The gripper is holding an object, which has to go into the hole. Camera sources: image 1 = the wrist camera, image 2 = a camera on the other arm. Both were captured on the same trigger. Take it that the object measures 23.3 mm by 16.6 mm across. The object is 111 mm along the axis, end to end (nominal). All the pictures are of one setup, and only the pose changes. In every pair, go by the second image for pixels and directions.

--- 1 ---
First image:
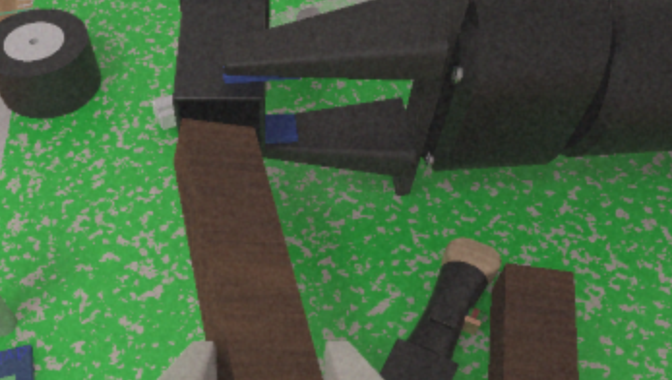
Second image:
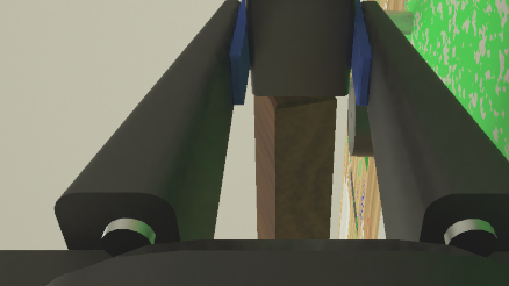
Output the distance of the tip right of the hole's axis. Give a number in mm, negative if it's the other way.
-2.1

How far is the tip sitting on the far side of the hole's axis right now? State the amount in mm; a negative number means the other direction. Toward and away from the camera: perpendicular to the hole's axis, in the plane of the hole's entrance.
2.2

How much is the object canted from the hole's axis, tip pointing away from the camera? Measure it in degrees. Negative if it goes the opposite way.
12

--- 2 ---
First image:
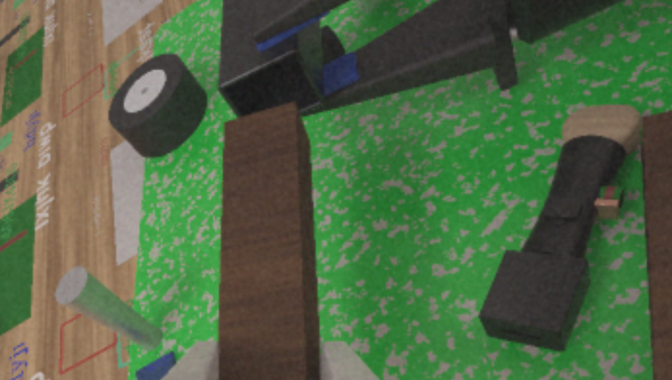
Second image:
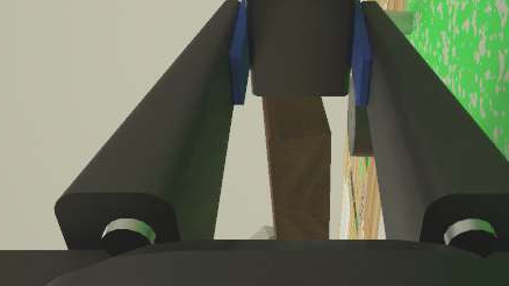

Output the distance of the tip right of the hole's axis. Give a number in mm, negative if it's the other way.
-1.9

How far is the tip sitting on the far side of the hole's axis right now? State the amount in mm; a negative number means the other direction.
0.5

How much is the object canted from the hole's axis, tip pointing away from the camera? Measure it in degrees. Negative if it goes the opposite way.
0
